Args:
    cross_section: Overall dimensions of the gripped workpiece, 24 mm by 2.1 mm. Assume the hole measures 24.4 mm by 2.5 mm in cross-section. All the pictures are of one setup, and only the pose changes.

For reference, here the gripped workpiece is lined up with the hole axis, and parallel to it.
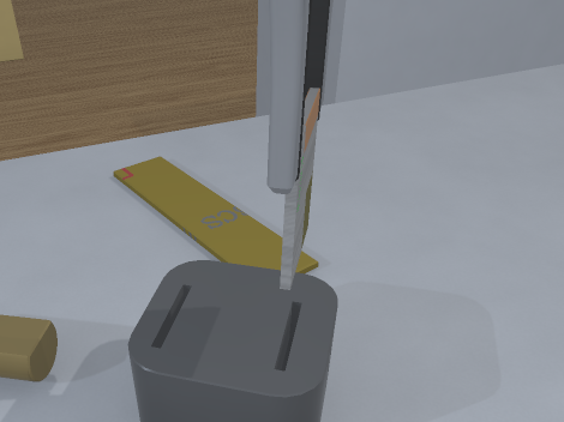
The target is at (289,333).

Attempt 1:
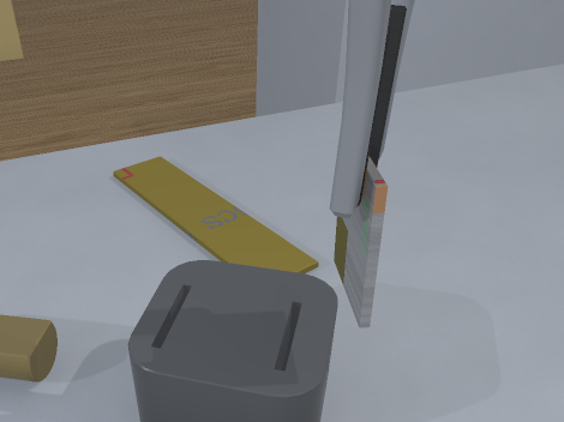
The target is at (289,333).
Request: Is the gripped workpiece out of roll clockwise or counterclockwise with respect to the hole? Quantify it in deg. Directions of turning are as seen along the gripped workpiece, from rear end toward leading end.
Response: counterclockwise, 18°
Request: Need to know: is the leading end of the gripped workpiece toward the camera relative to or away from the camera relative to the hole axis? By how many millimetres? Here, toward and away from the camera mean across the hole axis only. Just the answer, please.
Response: toward, 0.1 mm
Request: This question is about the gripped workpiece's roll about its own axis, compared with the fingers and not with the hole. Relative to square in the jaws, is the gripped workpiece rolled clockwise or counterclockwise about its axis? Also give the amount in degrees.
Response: counterclockwise, 27°
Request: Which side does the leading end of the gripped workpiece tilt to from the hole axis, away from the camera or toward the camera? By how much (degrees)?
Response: 0°

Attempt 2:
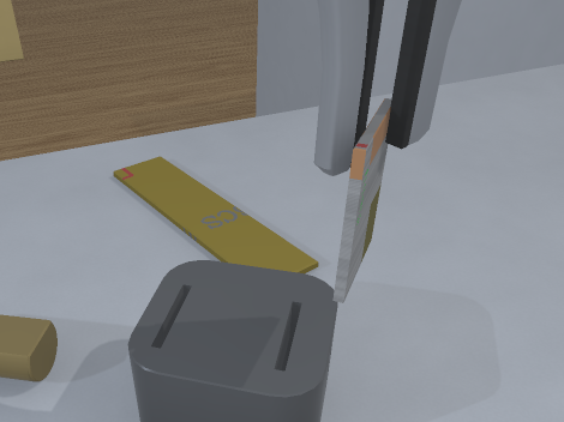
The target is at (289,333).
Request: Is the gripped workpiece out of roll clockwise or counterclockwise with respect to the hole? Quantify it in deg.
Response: clockwise, 9°
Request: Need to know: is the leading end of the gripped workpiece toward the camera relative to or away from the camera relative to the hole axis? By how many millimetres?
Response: toward, 1.1 mm
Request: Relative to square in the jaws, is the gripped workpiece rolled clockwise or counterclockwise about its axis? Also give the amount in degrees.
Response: counterclockwise, 29°
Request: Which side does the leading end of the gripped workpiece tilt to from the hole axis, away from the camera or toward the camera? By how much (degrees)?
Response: 0°

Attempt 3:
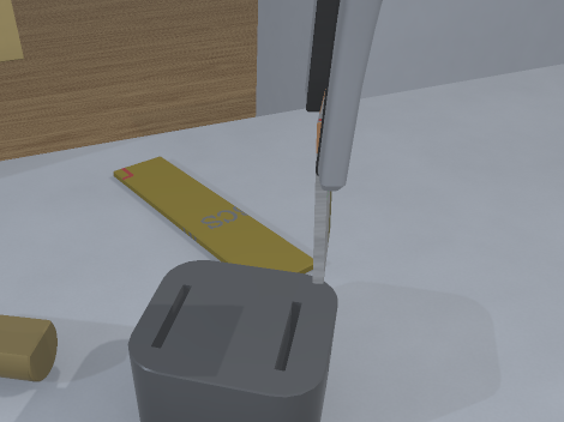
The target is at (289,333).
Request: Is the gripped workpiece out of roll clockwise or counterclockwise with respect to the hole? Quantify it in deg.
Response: counterclockwise, 3°
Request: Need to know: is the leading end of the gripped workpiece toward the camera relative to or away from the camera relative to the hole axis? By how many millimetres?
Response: away, 1.2 mm
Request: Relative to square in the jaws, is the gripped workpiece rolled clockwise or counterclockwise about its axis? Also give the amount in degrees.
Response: clockwise, 9°
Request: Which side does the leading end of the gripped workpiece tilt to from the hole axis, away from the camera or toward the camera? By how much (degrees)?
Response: toward, 5°

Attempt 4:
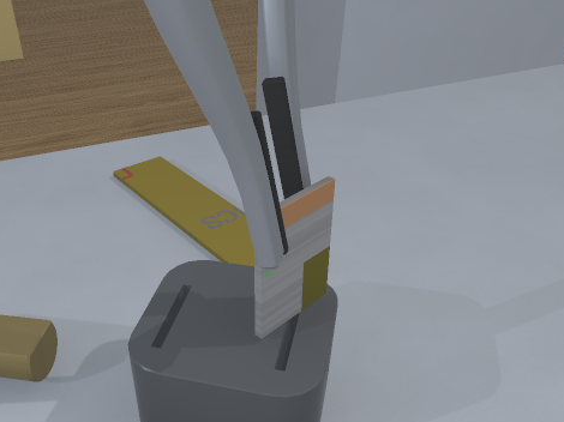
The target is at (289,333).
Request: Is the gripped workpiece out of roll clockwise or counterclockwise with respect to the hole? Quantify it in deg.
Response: clockwise, 31°
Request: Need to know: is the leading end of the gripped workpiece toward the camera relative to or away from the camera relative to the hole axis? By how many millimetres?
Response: away, 5.6 mm
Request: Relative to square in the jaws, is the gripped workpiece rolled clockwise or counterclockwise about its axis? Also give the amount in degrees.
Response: clockwise, 25°
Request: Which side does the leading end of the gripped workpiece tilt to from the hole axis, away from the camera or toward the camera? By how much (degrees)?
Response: toward, 2°

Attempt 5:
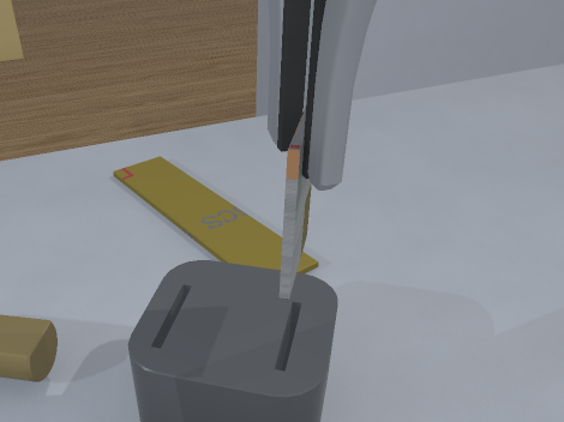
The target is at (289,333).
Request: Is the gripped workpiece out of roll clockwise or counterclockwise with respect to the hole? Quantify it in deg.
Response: 0°
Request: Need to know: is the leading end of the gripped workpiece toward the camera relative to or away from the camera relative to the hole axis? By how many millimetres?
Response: 0.0 mm
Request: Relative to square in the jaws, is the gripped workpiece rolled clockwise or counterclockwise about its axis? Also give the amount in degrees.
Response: clockwise, 32°
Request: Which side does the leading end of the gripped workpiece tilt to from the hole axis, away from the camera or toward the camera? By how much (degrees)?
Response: 0°

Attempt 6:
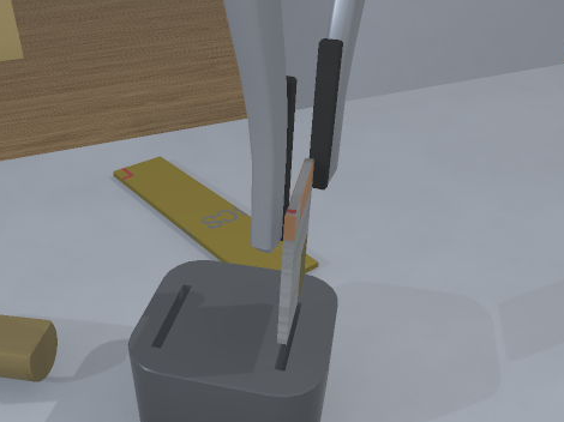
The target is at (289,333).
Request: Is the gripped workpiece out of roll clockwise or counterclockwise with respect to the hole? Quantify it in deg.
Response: 0°
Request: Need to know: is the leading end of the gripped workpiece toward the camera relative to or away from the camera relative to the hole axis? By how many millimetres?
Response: 0.0 mm
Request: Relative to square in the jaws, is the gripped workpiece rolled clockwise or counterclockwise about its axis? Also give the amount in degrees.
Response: counterclockwise, 13°
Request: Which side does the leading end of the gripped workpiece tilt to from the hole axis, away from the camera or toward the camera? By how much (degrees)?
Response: 0°

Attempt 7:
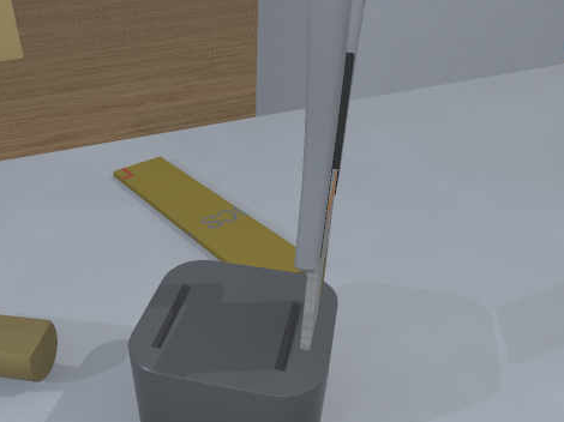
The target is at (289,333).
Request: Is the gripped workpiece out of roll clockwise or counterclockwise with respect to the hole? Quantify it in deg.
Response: 0°
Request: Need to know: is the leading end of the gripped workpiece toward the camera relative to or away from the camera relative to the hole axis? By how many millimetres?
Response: away, 1.6 mm
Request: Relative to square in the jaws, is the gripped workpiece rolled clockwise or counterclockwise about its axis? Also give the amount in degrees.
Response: 0°
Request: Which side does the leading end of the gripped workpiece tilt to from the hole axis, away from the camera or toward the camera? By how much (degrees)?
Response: toward, 2°
